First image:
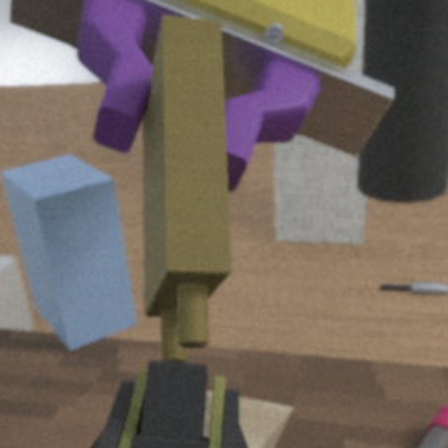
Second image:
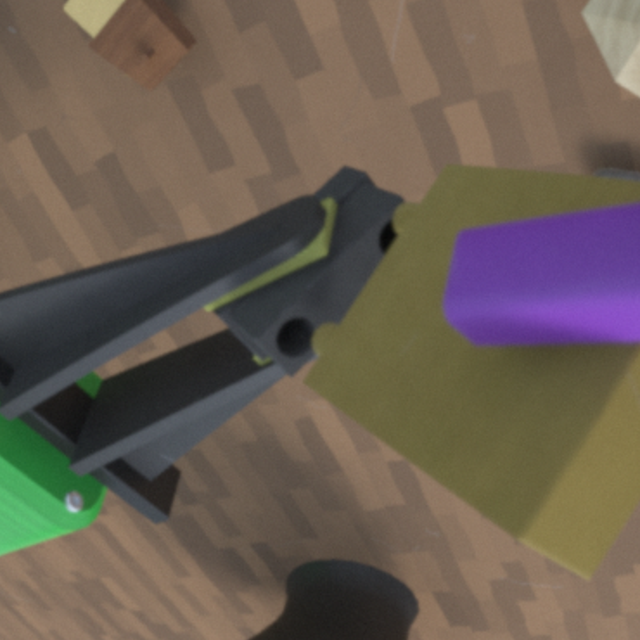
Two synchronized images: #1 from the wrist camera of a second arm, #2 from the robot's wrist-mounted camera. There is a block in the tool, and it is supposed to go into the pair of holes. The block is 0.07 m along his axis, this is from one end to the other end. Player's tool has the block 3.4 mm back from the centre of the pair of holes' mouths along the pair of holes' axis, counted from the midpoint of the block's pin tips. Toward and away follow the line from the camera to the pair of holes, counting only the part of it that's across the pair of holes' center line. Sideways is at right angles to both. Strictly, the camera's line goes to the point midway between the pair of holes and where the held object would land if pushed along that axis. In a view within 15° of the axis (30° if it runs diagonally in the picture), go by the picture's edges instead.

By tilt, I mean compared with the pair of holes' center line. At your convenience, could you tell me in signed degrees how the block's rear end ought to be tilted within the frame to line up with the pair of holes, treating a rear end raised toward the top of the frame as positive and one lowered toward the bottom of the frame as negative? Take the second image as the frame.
-4°
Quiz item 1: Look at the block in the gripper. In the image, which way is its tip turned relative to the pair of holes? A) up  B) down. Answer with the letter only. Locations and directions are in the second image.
B
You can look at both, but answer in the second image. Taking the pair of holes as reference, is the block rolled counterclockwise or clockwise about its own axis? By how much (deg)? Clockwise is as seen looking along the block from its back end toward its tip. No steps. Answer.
Counterclockwise, 12°
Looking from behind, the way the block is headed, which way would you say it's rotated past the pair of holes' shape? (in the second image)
Counterclockwise.
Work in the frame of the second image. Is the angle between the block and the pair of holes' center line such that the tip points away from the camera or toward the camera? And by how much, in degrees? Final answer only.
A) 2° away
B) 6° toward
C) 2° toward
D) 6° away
D
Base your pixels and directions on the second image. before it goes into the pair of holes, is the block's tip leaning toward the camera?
no
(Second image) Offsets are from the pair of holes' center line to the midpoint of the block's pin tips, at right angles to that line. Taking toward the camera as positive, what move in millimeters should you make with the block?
0.7 mm
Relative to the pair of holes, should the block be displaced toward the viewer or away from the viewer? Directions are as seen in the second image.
Toward the viewer
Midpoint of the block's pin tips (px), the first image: [183, 355]
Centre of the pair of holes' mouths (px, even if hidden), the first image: [182, 369]
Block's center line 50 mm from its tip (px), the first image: [178, 147]
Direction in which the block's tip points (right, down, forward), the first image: [0.03, 0.98, -0.22]
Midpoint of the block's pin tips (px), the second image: [367, 278]
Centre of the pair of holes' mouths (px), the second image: [346, 287]
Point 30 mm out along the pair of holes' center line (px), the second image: [439, 343]
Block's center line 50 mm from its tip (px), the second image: [547, 345]
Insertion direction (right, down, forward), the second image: [-0.49, -0.36, 0.79]
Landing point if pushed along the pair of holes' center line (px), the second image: [358, 273]
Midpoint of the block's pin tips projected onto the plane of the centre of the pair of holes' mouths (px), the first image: [181, 371]
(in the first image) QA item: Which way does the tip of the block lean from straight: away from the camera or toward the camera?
The tip leans 3° toward the camera.
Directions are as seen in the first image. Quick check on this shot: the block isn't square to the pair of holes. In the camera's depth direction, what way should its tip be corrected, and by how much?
Away from the camera, 3°
